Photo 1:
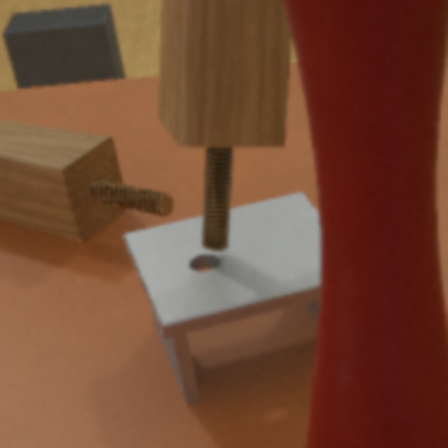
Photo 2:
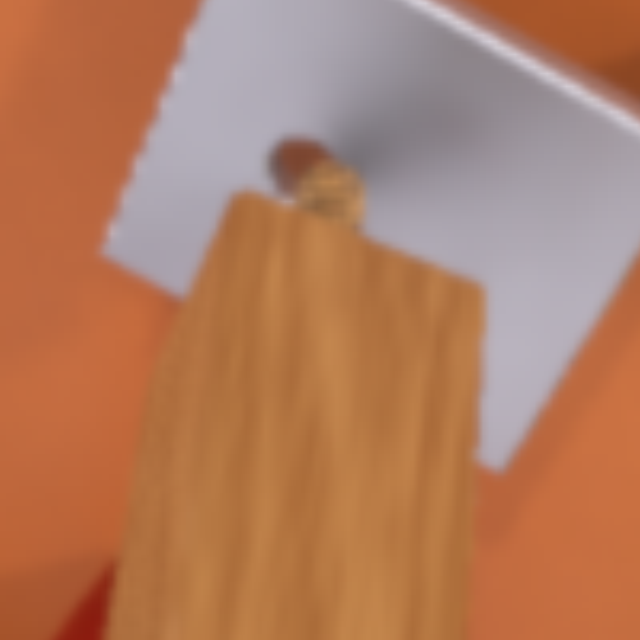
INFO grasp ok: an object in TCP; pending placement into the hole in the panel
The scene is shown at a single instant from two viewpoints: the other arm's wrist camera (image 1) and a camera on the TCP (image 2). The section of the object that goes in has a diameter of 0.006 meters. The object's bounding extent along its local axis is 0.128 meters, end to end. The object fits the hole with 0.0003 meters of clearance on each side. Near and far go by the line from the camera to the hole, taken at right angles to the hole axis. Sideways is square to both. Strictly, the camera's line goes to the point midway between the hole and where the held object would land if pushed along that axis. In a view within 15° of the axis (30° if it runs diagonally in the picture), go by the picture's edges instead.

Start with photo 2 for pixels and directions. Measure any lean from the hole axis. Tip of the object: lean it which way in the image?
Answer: Right
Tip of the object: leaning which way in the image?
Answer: Left
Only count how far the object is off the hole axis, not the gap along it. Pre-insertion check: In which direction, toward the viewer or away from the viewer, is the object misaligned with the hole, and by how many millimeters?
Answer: Toward the viewer, 1.7 mm
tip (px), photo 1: (214, 246)
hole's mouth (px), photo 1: (205, 262)
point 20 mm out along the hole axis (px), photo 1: (189, 172)
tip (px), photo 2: (331, 191)
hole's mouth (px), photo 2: (303, 174)
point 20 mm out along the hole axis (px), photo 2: (226, 294)
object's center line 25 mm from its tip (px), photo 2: (313, 354)
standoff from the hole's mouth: 2.3 mm
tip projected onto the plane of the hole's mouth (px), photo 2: (339, 178)
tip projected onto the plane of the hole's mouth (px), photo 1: (216, 256)
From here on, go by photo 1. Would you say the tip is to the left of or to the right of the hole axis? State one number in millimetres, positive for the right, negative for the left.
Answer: 2.6
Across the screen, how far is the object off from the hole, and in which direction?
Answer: 2.6 mm to the right
